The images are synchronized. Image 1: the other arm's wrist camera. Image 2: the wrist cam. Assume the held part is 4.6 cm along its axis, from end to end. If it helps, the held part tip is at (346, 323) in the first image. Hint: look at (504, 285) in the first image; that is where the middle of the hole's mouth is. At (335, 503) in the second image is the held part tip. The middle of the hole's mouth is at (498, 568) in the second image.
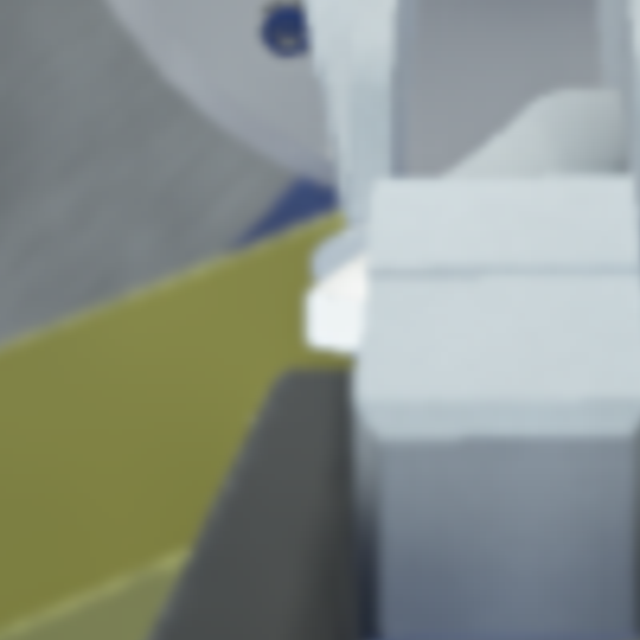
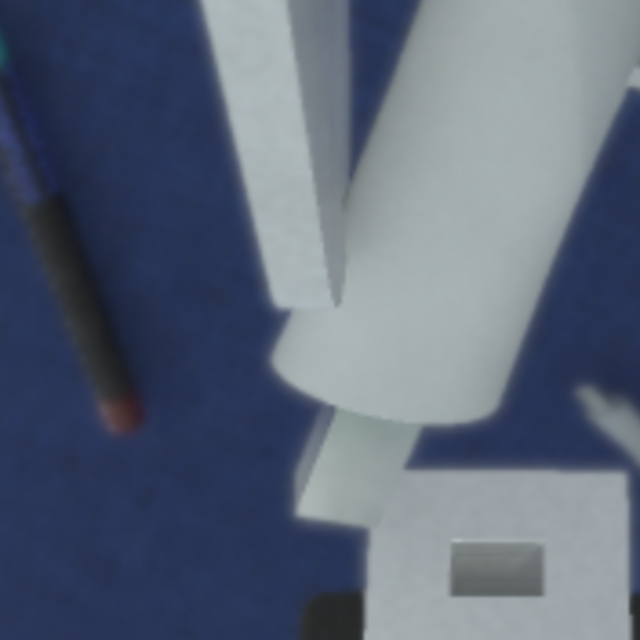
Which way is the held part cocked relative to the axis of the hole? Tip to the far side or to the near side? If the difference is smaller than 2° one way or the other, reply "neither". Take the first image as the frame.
Near side
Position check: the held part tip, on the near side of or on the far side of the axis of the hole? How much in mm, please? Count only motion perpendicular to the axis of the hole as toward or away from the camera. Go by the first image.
3.1 mm to the far side
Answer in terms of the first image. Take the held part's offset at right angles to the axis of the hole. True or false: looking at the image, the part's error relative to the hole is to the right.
False
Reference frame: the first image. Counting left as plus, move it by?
-7.7 mm
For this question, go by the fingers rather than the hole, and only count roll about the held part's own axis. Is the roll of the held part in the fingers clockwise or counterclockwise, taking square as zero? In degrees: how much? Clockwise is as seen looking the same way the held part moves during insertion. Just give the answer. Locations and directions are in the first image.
3° counterclockwise
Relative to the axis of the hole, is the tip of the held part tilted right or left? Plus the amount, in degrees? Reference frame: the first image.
19° left
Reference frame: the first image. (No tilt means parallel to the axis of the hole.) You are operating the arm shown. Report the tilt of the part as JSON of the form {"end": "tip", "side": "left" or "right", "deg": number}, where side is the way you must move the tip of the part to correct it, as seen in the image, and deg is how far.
{"end": "tip", "side": "right", "deg": 19}
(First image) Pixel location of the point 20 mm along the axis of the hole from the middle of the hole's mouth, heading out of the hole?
(502, 128)
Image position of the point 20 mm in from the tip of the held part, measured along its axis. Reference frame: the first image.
(474, 226)
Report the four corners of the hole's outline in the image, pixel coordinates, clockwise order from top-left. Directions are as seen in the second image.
(452, 541), (544, 542), (544, 595), (451, 594)
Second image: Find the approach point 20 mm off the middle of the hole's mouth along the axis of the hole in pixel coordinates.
(495, 327)
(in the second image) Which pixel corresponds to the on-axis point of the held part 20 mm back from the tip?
(458, 207)
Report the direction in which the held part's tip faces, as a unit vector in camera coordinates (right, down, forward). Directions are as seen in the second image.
[-0.31, 0.58, 0.75]
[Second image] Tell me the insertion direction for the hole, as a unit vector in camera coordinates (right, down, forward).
[0.00, 0.47, 0.88]
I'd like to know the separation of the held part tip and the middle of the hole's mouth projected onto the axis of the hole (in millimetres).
1.6
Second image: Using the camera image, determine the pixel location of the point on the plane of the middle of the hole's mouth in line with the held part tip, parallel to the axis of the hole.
(337, 519)
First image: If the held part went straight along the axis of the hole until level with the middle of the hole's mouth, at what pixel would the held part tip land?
(344, 338)
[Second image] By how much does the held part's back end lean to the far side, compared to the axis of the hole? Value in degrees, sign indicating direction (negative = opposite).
+8
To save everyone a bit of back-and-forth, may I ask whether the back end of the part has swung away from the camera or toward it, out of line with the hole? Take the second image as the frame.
Away
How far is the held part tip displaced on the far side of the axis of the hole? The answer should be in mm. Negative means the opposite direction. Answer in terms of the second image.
+3.3
